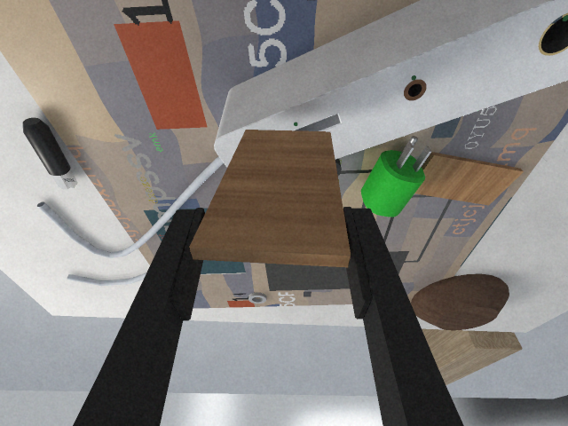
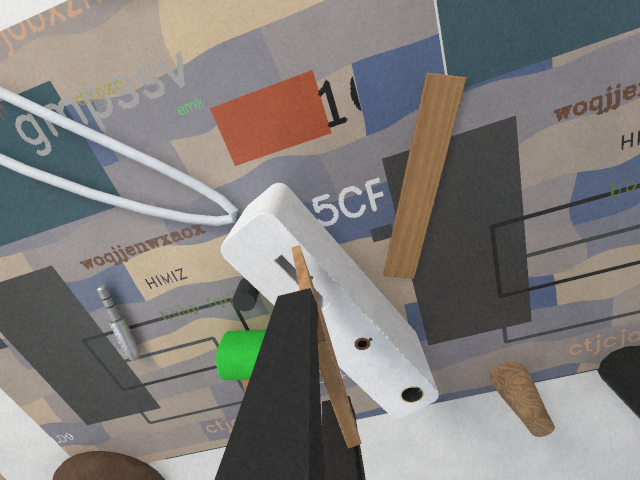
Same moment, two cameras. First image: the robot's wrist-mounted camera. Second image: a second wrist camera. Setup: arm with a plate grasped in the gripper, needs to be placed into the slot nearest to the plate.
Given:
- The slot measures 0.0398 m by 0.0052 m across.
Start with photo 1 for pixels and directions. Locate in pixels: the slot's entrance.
(300, 133)

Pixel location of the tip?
(287, 134)

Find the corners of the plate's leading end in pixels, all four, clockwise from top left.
(245, 129), (330, 131), (329, 140), (246, 138)

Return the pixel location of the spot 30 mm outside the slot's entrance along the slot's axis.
(303, 172)

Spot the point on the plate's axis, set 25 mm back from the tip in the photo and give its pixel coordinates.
(284, 158)

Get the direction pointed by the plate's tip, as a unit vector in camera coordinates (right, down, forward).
[0.07, -0.59, 0.80]

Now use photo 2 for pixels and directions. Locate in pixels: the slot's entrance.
(302, 283)

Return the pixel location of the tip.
(307, 280)

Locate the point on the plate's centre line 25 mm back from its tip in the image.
(313, 304)

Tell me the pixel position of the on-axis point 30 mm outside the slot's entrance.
(298, 318)

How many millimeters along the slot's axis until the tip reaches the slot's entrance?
8.6 mm

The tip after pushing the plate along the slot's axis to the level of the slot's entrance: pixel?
(308, 271)

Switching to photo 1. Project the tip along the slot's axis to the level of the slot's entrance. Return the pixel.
(287, 125)

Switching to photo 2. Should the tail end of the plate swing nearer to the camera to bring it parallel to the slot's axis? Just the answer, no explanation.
No

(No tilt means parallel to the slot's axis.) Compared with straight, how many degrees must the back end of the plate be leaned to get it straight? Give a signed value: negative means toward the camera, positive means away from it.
+8°

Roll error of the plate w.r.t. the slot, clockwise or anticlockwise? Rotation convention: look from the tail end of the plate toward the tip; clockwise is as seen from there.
Clockwise

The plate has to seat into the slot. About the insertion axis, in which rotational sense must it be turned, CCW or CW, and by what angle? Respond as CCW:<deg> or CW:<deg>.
CCW:23

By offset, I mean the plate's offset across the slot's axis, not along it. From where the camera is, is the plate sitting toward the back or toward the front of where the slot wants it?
front

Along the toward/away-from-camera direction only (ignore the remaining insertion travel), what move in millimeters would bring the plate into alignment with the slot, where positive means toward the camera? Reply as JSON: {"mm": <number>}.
{"mm": -7.7}

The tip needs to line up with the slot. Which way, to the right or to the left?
Left

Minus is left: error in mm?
2.1 mm

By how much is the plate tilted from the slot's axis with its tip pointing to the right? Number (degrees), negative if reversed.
-8

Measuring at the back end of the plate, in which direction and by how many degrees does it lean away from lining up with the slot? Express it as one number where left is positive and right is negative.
-8°

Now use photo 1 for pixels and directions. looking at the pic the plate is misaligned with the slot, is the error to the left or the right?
to the left
